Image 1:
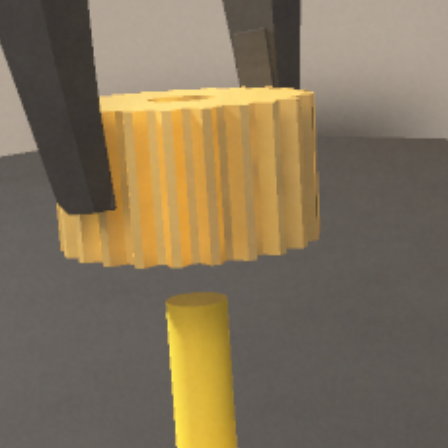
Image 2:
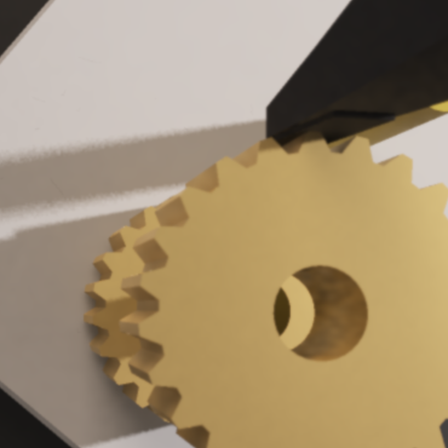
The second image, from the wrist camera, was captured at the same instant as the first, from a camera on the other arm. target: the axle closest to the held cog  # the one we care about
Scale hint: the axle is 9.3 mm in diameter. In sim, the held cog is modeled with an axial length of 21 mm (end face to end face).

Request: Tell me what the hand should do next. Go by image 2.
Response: It's lined up and straight, so guide it straight on.
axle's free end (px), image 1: (196, 299)
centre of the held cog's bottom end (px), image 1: (191, 240)
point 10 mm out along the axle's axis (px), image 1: (192, 234)
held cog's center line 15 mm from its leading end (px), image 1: (184, 140)
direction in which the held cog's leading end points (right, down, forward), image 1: [0.05, 0.97, 0.23]
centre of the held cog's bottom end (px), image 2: (273, 312)
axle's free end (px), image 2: (256, 310)
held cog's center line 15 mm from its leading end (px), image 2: (305, 312)
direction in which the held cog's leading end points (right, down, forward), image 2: [-0.05, 0.07, 1.00]
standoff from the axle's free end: 9.1 mm
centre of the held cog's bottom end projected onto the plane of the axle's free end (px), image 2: (257, 311)
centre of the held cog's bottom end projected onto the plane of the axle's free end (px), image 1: (195, 299)
